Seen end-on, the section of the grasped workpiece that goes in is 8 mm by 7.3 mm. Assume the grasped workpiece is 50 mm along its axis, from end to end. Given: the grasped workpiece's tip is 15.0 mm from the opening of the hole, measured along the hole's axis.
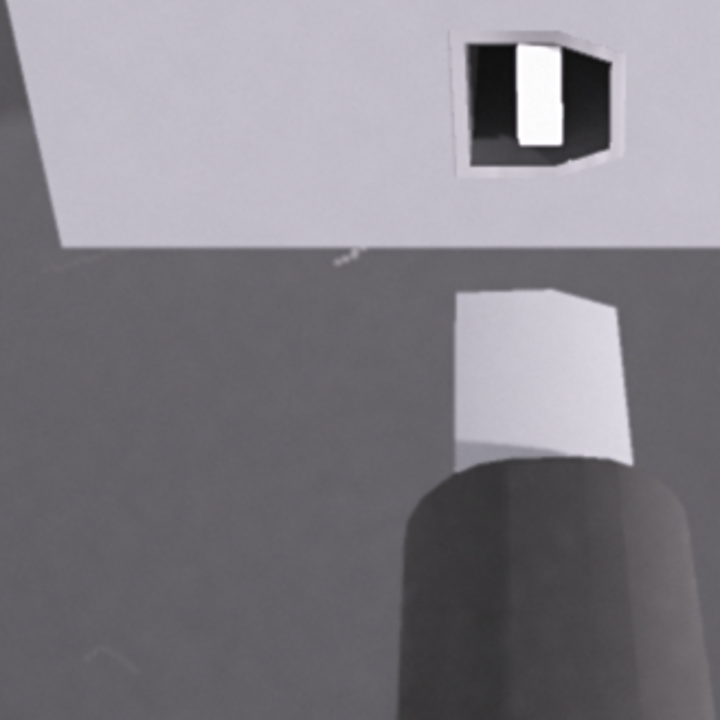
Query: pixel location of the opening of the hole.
(539, 105)
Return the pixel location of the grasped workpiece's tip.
(537, 354)
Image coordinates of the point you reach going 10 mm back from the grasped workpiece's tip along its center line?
(544, 508)
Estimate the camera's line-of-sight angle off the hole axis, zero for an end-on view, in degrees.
38
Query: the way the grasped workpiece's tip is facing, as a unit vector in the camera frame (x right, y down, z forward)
[-0.05, -0.53, 0.85]
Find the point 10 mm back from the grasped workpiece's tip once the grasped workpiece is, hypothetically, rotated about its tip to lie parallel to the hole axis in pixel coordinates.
(533, 522)
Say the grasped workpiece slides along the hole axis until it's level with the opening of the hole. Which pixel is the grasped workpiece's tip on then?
(541, 153)
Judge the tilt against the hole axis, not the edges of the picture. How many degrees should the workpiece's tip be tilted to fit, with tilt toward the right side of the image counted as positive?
3°
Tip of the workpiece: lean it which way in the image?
Right
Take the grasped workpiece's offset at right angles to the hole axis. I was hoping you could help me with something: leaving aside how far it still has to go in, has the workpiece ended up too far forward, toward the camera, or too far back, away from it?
back
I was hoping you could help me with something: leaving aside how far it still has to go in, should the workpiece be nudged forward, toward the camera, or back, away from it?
forward
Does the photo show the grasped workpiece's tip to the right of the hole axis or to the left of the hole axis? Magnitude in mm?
0.2 mm right
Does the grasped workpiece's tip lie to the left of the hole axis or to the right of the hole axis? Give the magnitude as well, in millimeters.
0.2 mm right
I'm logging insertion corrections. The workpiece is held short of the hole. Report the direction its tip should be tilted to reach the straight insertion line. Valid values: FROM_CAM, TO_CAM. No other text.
TO_CAM
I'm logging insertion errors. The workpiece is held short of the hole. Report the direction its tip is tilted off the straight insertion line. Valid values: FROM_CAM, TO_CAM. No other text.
FROM_CAM
